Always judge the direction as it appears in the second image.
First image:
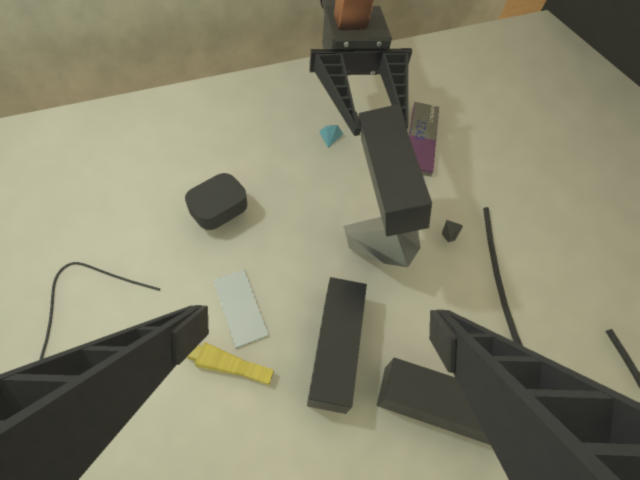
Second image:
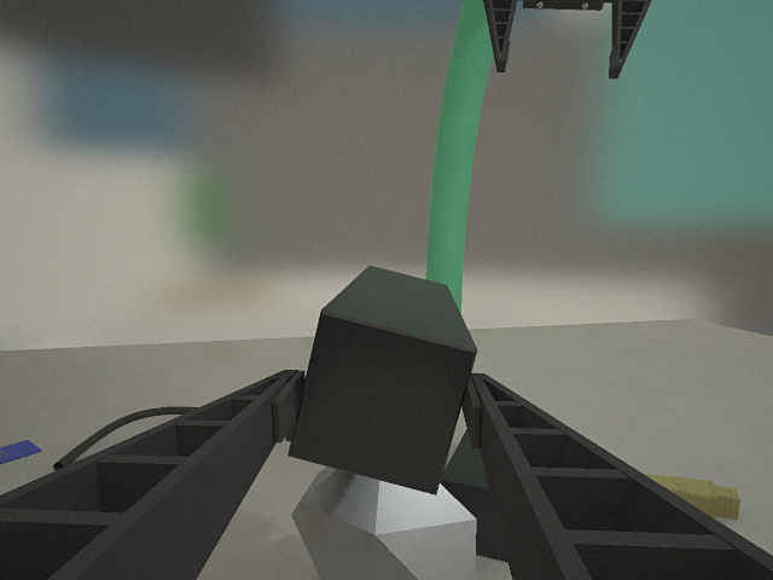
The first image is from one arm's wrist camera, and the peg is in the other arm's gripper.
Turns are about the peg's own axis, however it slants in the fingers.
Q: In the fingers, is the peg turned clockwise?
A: Yes
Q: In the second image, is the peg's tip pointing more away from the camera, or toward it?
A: Away
